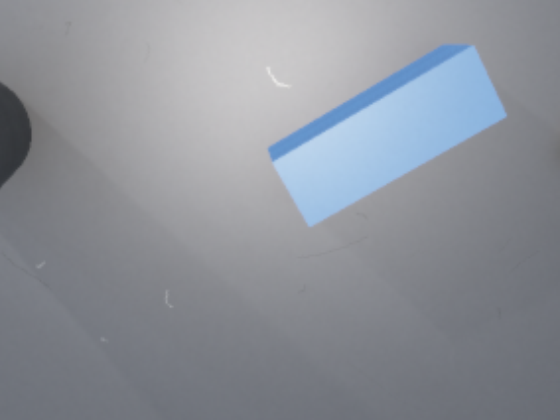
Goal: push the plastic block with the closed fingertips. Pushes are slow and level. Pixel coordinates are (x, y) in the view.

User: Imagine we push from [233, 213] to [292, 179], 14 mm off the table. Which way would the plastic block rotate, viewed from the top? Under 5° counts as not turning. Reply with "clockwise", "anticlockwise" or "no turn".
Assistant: no turn
